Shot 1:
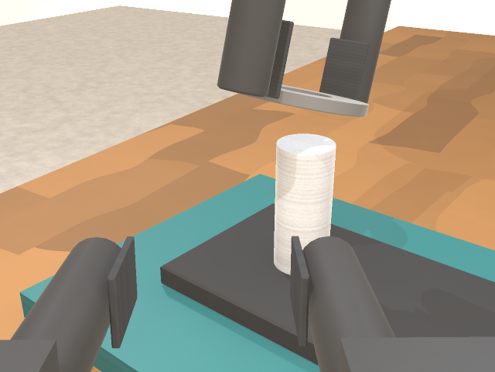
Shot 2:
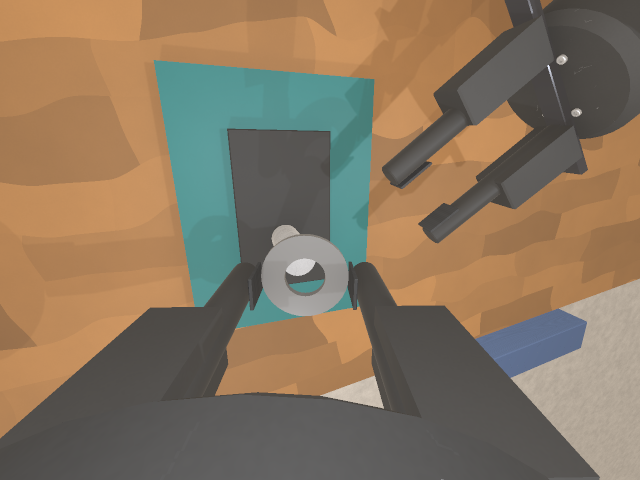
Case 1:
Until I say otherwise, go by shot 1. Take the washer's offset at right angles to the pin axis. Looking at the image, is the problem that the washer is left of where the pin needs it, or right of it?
It's left of it.
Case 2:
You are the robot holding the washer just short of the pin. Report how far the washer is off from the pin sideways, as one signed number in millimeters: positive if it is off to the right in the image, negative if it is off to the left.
-3.2 mm
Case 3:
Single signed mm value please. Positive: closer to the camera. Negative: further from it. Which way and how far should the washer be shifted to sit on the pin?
1.9
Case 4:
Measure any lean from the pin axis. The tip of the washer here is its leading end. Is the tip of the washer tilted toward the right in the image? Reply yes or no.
no
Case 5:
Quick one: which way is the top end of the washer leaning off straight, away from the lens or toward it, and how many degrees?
Away from the lens, 13°
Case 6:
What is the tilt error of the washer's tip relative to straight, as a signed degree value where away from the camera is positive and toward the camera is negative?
-13°
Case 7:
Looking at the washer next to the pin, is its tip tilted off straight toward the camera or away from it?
Its tip is tilted off toward the camera.
